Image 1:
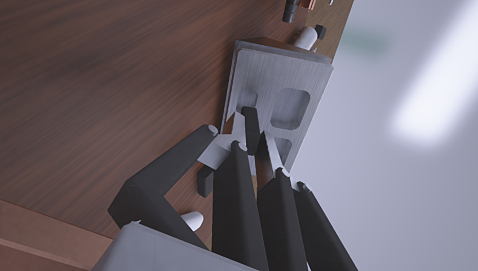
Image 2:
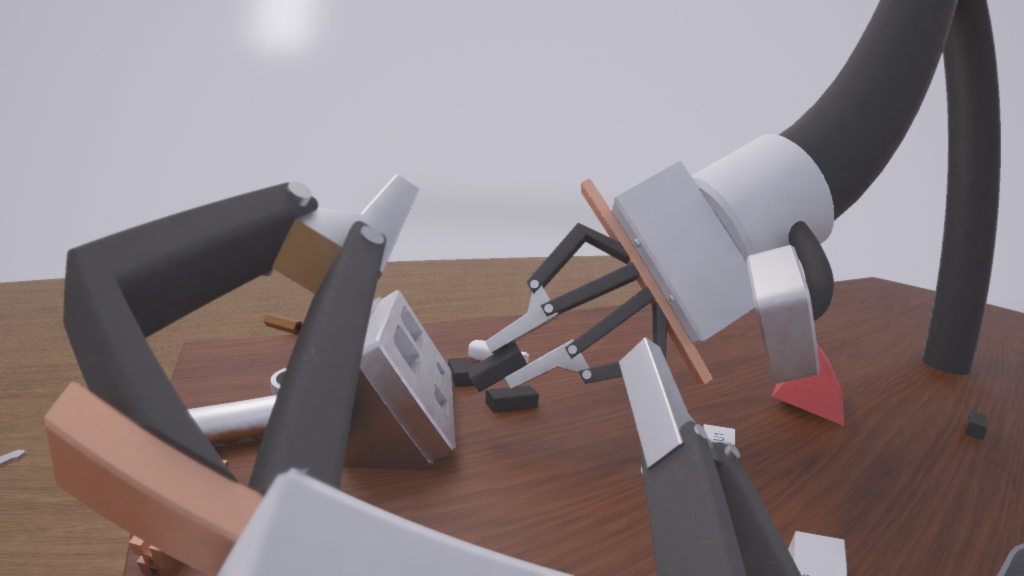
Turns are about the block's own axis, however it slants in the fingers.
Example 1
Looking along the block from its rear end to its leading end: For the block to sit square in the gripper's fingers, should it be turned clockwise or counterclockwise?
clockwise
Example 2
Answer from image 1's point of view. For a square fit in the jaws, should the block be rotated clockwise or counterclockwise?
clockwise
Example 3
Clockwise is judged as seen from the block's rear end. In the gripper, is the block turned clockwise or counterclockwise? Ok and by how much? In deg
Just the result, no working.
26° counterclockwise
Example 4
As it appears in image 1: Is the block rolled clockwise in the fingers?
no
